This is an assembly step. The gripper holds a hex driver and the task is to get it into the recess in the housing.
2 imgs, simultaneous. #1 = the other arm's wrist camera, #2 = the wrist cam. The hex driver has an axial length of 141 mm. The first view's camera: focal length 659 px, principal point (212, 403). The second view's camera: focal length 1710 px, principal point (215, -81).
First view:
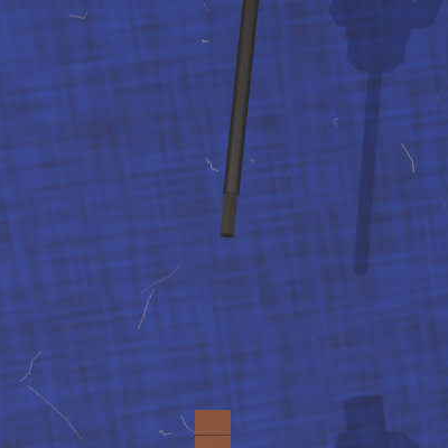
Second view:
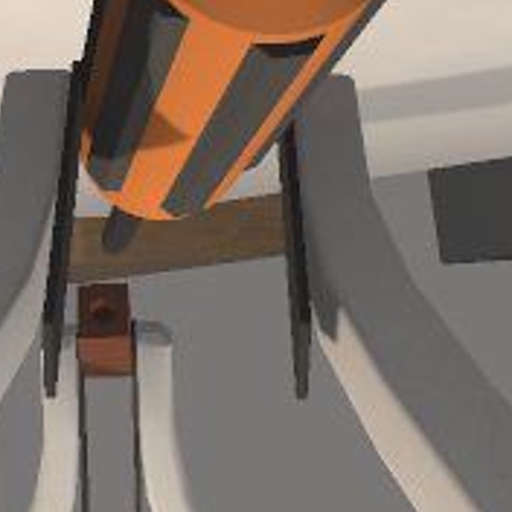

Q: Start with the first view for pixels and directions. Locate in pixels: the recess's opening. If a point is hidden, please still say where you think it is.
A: (212, 412)
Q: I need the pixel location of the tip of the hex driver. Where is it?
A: (226, 236)
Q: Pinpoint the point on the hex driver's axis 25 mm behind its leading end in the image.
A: (237, 131)
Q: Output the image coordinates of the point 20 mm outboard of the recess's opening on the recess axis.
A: (212, 330)
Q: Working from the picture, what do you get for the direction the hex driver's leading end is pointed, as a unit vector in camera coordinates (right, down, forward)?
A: [-0.10, 0.99, 0.00]
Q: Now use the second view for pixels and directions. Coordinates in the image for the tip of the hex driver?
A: (113, 242)
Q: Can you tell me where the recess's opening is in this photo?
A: (102, 310)
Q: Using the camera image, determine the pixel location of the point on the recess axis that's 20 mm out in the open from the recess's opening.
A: (96, 270)
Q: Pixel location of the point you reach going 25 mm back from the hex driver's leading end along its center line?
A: (127, 212)
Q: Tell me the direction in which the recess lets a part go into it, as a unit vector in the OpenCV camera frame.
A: [-0.01, 0.49, 0.87]
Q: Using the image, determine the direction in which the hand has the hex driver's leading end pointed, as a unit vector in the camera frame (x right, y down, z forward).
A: [-0.12, 0.32, 0.94]
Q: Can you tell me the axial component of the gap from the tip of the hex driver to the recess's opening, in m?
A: 0.042
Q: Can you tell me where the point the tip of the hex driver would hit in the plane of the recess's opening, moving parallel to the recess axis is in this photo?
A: (124, 331)
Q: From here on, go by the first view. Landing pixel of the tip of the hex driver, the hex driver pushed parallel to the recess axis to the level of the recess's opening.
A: (227, 410)
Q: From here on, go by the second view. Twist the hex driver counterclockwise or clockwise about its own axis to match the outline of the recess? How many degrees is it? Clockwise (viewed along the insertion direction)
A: Unclear from this view: somewhere between 19 degrees clockwise and 9 degrees counterclockwise. A closer look or another angle would help.
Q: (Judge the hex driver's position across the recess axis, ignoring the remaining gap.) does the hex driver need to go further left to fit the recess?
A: yes
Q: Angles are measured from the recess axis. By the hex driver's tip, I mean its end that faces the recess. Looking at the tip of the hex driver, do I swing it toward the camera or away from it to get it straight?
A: Toward
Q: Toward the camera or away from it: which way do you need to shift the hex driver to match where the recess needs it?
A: Away
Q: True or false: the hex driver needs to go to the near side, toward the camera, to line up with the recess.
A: False
